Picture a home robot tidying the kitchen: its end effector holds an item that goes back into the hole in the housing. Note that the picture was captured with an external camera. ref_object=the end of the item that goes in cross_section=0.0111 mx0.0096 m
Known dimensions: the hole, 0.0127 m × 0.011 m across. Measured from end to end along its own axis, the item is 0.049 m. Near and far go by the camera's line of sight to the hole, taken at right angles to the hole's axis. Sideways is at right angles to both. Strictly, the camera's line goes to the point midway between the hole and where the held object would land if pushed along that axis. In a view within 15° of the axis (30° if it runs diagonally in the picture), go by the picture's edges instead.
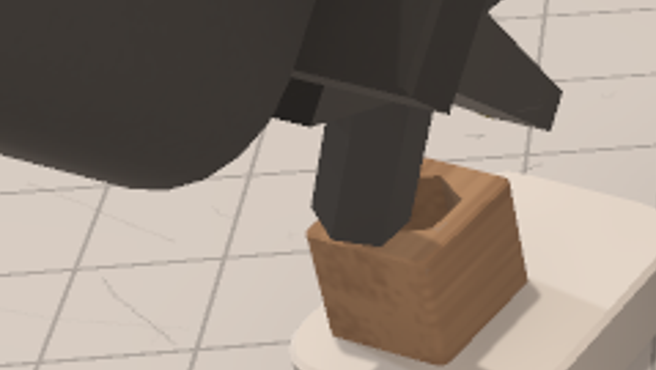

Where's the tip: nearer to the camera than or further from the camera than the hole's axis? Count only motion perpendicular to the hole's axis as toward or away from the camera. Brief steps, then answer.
Tip at [360, 216], hole at [408, 204]
Gap along the axis ≈ 4.4 mm
Pushed straight in, it lands at [367, 246]
Its miss has a component of 32.6 px nearer to the camera
Scale that way ≈ 4.82 px/mm
Offset = 32.6 / 4.82 = 6.8 mm
So: nearer
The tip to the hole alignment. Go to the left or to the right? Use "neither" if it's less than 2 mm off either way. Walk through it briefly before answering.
Tip at [360, 216], hole at [408, 204]
Gap along the axis ≈ 4.4 mm
Pushed straight in, it lands at [367, 246]
Its miss has a component of 49.6 px to the left
Scale that way ≈ 8.83 px/mm
Offset = 49.6 / 8.83 = 5.6 mm
So: right
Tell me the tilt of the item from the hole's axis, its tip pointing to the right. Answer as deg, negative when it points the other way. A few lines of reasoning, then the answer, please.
Tip at [360, 216]
10 mm back along its center line: [371, 156]
If it were straight, that would be at [343, 145]
The difference has a component of 25.5 px to the right
At about 9.27 px/mm, that's 25.5 / 9.27 = 2.8 mm
Its tail end leans asin(2.8 / 10) = 16° that way, so its tip points to the left
So: -16
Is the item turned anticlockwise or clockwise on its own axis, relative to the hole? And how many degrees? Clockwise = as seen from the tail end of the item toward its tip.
0 deg
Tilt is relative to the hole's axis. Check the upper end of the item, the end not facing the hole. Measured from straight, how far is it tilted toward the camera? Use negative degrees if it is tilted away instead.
13°
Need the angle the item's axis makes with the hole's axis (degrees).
21 deg
